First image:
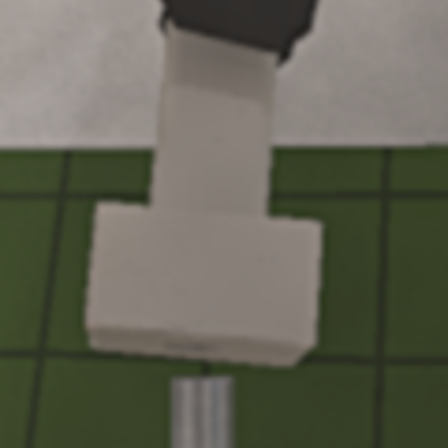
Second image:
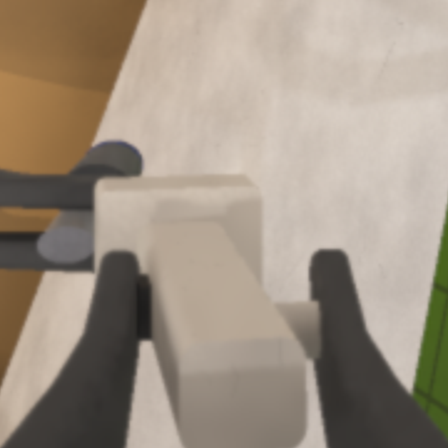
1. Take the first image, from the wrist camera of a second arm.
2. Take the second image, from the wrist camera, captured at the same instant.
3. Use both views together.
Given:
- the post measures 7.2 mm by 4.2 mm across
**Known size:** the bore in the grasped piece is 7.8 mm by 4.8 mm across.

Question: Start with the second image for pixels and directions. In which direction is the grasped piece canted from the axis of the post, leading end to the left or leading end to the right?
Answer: Left
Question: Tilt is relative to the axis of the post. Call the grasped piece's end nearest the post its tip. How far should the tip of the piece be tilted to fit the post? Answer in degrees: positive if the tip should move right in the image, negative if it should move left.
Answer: +6°
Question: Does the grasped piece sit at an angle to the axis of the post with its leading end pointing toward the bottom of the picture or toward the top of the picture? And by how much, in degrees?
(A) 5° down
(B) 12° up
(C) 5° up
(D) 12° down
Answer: C
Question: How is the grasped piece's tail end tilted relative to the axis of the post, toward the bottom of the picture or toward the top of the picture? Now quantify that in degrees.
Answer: 5° down
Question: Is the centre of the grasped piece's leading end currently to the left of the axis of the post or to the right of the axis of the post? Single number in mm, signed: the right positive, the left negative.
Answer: 13
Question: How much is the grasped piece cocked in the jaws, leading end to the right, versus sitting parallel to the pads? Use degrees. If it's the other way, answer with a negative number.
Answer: -9
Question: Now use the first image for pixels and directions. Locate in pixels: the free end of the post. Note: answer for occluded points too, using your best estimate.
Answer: (202, 379)
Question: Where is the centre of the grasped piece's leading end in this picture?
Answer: (196, 348)
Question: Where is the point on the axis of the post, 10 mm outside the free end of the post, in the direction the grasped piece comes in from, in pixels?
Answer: (201, 226)
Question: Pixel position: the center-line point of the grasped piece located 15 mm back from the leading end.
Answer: (212, 148)
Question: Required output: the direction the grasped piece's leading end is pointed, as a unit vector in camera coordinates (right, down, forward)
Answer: [-0.08, 0.95, -0.31]
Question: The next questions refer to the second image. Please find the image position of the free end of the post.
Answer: (66, 244)
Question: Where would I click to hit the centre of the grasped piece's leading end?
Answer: (172, 243)
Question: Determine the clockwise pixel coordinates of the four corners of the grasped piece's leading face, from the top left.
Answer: (95, 178), (249, 172), (250, 308), (93, 316)
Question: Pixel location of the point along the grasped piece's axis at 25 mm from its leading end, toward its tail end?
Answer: (199, 301)
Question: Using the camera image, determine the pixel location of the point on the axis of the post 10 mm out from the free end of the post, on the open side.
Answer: (59, 257)
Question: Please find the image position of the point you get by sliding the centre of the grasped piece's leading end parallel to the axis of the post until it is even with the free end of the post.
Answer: (172, 241)
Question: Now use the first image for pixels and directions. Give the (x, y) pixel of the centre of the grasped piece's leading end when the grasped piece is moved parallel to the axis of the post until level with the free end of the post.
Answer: (196, 372)
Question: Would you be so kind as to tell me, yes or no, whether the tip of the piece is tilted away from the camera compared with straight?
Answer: No
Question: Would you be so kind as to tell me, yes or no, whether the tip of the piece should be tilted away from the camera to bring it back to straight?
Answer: Yes
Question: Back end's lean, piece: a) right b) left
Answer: a
